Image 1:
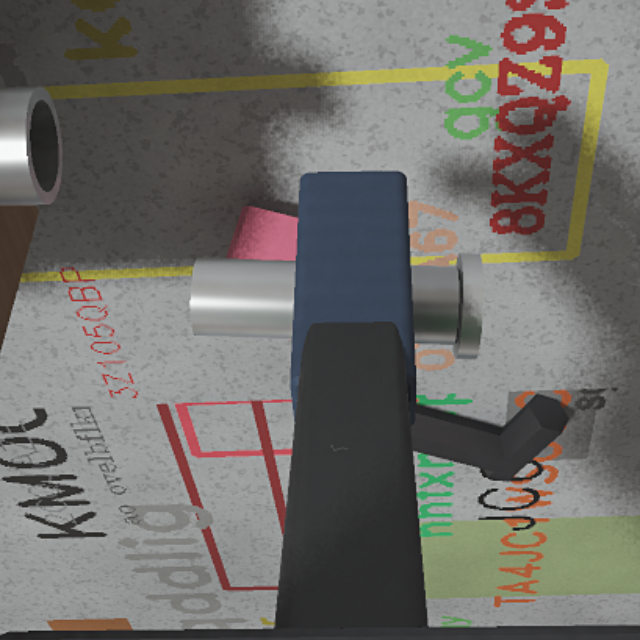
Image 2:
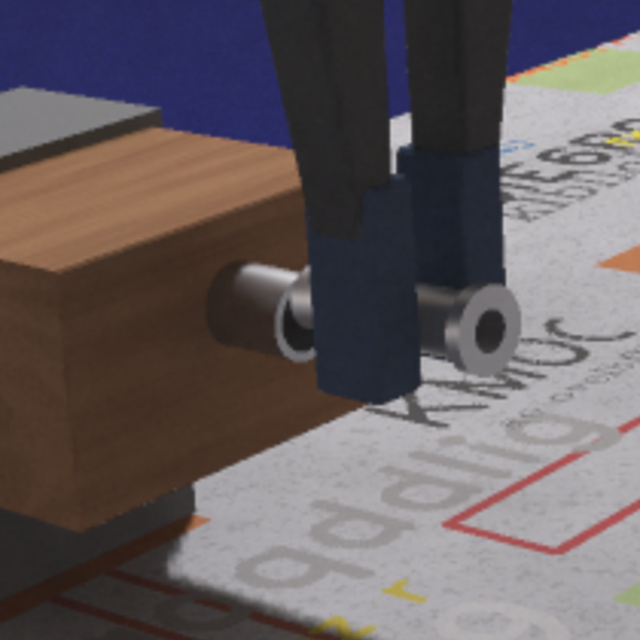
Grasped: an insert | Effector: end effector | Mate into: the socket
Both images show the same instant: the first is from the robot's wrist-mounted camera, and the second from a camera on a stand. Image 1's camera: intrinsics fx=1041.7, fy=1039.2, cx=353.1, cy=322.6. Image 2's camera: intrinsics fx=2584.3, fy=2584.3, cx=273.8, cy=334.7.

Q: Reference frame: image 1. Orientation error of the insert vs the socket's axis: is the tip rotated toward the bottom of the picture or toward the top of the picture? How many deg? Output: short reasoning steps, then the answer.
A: Tip at (196, 296)
20 mm back along its center line: (393, 303)
If it were straight, that would be at (393, 293)
The difference has a component of 10.3 px toward the bottom of the picture
At about 9.79 px/mm, that's 10.3 / 9.79 = 1.1 mm
Its tail end leans asin(1.1 / 20) = 3° that way, so its tip points toward the top of the picture
Final answer: 3° up

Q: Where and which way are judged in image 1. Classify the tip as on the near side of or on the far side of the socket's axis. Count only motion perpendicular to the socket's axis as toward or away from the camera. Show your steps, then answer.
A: Image 1: tip at (196, 296), socket at (45, 146)
Image 2: tip at (314, 296), socket at (305, 318)
Let g be the gap along the axis, d the offset away from image 1's camera, and s the offset downward in image 1
s ≈ 15.2 mm
In image 1 it looks 13.8 mm out along the axis: 0.96 g + 0.29 d - 0.02 s = 13.8
In image 2 it looks -2.9 mm across the axis (down is positive): 0.94 d - 0.35 s = -2.9
Solving: g = 13.9 mm, d = 2.6 mm
Final answer: Far side
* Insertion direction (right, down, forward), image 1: [-1.00, 0.02, 0.02]
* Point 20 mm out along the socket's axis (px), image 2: (423, 344)
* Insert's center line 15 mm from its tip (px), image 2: (404, 314)
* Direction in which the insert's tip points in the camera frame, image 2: [-0.69, -0.15, 0.71]
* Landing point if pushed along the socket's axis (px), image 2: (232, 278)
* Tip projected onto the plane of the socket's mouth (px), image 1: (60, 298)

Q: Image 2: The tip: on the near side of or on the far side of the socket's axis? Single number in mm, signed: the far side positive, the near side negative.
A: -15.2

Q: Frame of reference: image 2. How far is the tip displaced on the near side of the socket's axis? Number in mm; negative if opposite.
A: 15.2
